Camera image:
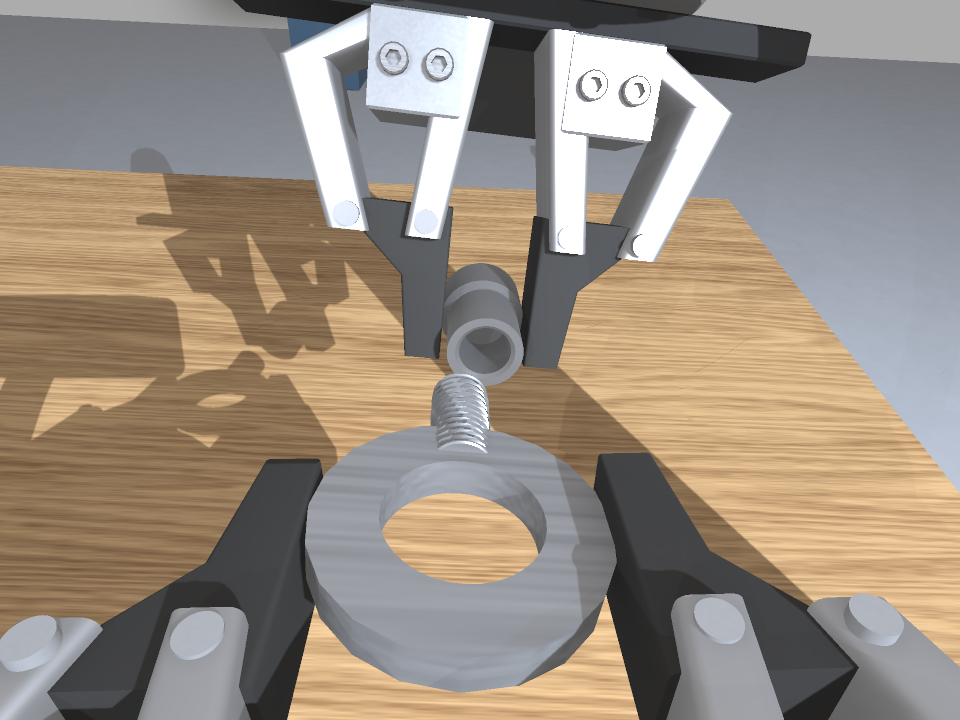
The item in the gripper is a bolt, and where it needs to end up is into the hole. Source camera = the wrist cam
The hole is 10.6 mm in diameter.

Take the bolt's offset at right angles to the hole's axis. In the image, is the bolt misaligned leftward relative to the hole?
Yes
